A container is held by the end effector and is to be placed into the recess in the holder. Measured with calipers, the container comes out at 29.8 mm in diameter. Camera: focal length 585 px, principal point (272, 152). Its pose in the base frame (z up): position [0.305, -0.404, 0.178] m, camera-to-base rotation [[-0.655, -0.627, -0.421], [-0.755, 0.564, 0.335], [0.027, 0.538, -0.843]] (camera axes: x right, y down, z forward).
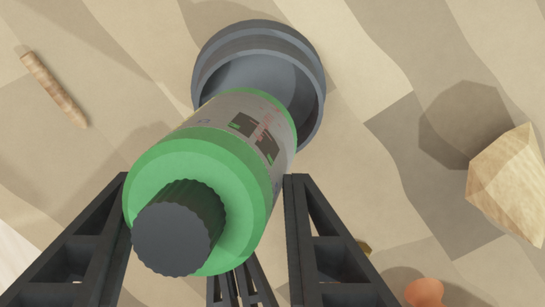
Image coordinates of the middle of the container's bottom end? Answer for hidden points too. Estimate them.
(246, 136)
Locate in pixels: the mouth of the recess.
(258, 110)
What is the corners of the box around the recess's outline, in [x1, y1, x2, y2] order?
[198, 54, 318, 160]
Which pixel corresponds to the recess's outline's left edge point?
(198, 109)
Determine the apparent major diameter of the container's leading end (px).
89
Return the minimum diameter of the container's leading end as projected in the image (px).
83
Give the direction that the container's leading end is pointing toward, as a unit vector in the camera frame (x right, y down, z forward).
[0.16, -0.29, 0.94]
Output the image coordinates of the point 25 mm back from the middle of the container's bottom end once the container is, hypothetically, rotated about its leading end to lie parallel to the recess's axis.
(245, 188)
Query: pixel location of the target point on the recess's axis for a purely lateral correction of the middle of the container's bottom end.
(259, 133)
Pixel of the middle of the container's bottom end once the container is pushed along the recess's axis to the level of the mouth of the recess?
(247, 113)
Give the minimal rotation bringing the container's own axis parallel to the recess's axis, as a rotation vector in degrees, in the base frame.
[-2, -18, 0]
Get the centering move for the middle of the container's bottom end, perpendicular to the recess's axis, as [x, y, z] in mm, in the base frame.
[-1.6, -3.5, 0.0]
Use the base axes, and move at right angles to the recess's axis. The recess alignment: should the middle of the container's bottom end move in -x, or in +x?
-x
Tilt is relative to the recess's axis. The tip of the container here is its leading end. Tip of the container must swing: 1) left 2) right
1
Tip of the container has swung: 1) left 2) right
2
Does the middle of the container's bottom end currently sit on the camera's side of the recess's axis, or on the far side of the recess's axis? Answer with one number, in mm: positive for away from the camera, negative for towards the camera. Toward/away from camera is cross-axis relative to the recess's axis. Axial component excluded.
1.1
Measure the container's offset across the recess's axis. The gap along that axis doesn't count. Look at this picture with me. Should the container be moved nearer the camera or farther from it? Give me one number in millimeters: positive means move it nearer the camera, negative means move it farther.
+1.1 mm
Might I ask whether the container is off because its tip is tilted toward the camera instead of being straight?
No
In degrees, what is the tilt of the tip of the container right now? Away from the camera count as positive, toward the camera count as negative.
+15°
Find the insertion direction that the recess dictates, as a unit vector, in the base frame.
[0.00, 0.00, -1.00]
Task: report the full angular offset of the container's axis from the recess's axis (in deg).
19
